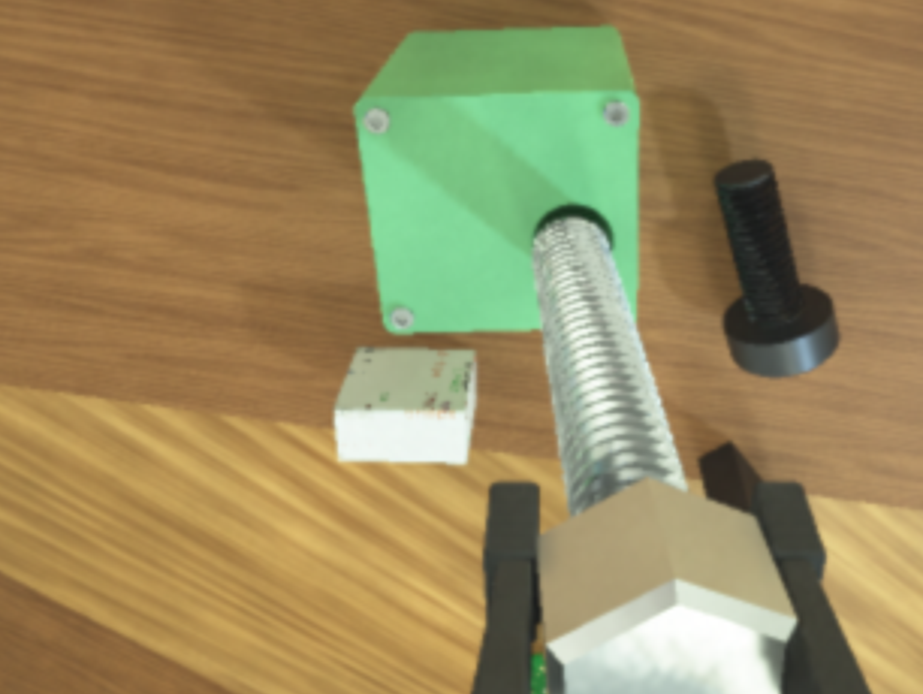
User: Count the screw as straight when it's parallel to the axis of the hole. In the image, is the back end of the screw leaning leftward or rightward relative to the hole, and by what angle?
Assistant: Rightward, 5°
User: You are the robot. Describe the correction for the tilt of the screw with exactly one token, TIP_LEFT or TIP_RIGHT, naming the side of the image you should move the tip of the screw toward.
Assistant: TIP_RIGHT
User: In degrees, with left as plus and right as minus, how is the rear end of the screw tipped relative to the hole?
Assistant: -5°
